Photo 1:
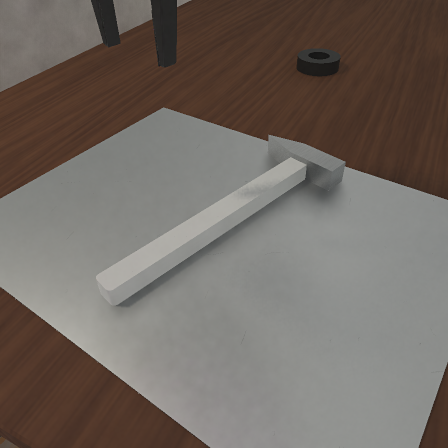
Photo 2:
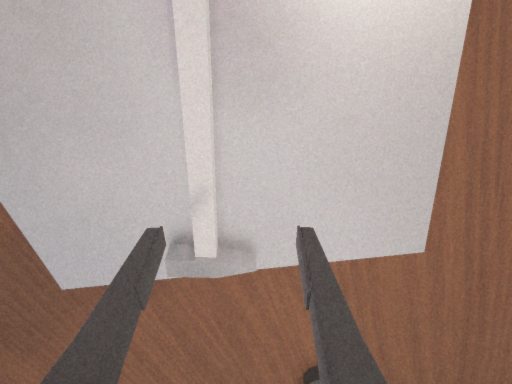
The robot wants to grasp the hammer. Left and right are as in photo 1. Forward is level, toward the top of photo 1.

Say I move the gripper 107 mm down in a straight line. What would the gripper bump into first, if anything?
Nothing
